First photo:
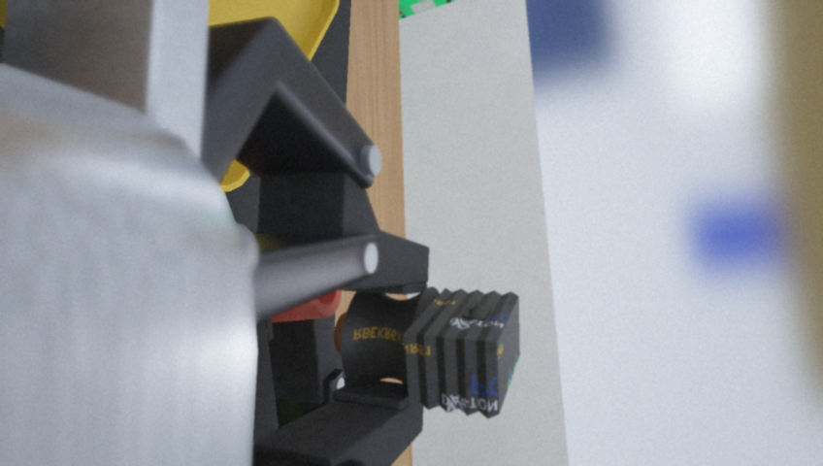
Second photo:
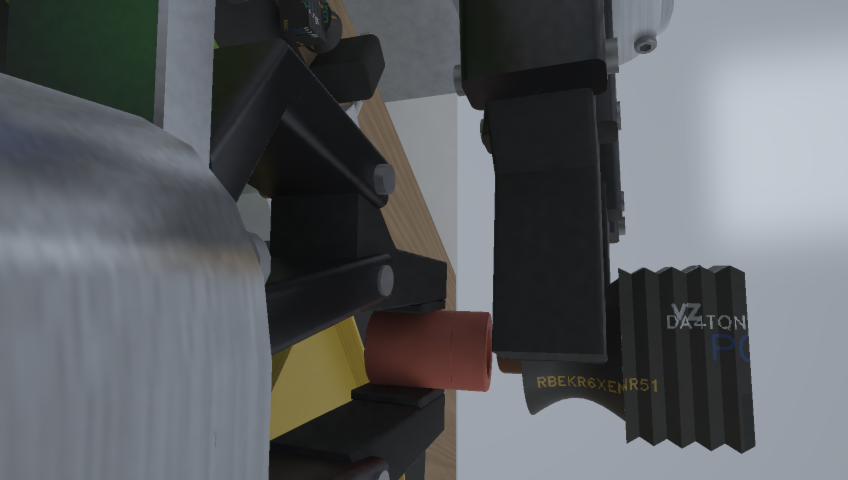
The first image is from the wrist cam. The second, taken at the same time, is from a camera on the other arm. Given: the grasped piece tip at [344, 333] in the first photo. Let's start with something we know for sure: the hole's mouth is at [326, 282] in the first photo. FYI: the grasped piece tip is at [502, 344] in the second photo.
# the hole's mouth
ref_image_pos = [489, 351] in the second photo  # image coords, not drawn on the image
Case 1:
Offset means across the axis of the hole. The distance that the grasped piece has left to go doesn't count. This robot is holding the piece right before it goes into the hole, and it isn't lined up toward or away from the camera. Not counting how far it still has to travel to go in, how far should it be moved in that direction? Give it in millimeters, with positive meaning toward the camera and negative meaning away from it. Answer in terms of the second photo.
-11.8 mm
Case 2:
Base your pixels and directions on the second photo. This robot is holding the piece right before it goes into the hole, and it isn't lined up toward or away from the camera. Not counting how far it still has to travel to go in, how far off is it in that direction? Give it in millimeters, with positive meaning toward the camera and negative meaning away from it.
+11.8 mm
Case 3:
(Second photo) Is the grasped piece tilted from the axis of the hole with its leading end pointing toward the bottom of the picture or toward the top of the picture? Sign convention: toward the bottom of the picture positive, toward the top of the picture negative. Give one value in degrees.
1.3
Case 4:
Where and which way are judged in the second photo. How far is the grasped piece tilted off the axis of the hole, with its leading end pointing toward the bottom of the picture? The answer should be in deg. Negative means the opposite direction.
1.3
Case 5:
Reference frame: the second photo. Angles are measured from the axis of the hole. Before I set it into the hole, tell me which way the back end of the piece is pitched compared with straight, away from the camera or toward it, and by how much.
Toward the camera by 8.6°
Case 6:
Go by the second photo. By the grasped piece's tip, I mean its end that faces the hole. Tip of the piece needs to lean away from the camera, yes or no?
No
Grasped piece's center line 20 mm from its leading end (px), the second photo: [620, 347]
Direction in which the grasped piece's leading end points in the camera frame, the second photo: [-0.93, 0.05, 0.36]
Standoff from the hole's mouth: 3.4 mm
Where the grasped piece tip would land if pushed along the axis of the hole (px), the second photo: [483, 343]
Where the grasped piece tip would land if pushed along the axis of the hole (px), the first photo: [331, 334]
